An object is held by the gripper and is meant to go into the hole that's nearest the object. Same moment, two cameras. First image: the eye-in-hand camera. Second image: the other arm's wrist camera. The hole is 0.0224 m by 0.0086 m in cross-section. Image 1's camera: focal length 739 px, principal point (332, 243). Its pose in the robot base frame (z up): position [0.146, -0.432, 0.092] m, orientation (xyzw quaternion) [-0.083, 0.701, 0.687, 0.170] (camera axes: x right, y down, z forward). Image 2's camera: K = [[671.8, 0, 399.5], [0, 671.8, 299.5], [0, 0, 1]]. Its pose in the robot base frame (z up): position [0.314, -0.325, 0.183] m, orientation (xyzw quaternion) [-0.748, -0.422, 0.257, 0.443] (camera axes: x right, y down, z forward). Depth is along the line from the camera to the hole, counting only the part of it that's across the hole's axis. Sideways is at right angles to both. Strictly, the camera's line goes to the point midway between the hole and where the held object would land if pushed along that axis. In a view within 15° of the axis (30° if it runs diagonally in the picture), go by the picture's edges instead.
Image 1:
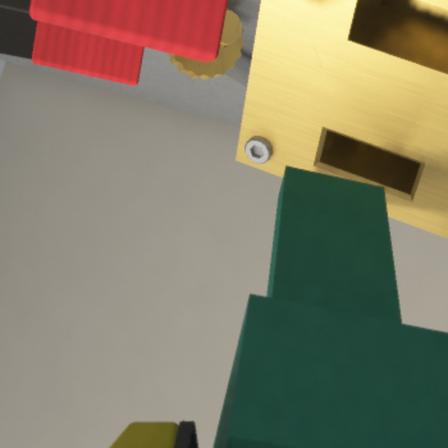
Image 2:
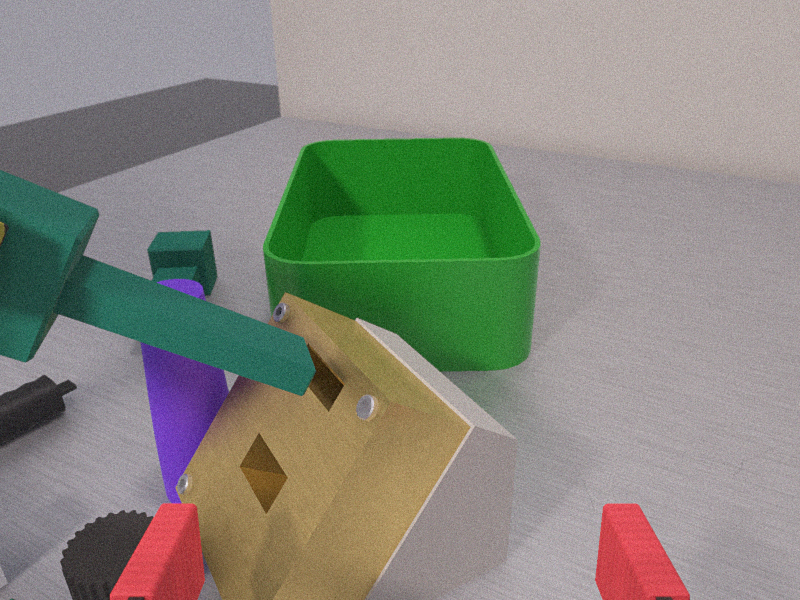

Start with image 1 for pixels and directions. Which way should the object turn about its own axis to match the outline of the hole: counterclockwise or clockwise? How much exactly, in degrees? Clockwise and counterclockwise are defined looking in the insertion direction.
Counterclockwise, 1°
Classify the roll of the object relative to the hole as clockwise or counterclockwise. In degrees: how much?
Clockwise, 1°
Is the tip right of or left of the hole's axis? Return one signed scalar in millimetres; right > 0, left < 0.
-3.8
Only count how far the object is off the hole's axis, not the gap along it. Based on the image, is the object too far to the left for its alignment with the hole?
Yes
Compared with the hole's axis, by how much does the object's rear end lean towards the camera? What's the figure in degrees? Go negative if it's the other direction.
9
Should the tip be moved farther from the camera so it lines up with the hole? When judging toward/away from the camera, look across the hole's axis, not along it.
No
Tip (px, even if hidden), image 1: (330, 190)
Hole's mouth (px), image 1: (367, 164)
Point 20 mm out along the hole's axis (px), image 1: (341, 207)
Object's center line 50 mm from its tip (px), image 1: (331, 339)
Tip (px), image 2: (304, 366)
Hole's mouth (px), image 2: (316, 378)
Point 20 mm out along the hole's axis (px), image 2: (258, 359)
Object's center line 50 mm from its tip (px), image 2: (117, 299)
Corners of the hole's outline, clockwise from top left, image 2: (308, 347), (341, 385), (326, 411), (294, 371)
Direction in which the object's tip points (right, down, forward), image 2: [0.85, 0.36, 0.37]
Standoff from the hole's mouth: 9.3 mm
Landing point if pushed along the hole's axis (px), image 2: (331, 374)
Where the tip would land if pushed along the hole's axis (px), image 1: (343, 172)
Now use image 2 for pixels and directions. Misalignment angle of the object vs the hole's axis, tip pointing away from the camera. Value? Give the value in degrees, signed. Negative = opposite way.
-18
